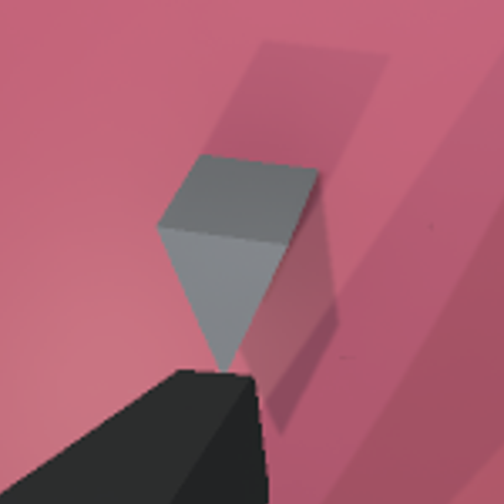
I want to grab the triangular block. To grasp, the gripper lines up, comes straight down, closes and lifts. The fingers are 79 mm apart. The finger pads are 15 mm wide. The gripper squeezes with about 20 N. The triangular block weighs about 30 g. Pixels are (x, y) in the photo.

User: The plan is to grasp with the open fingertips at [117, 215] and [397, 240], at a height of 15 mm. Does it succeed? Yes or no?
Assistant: Yes
